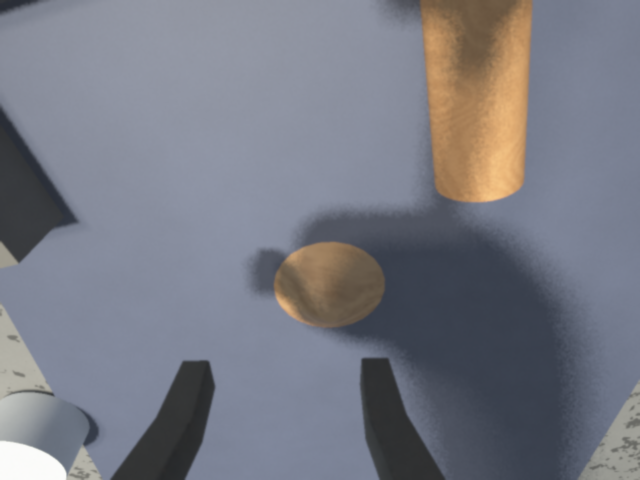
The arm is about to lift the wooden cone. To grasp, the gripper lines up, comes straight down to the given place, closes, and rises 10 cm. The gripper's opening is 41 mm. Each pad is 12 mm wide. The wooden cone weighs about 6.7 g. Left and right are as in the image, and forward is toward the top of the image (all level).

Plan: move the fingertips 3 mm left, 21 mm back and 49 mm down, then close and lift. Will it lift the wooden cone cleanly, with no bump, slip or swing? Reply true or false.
false
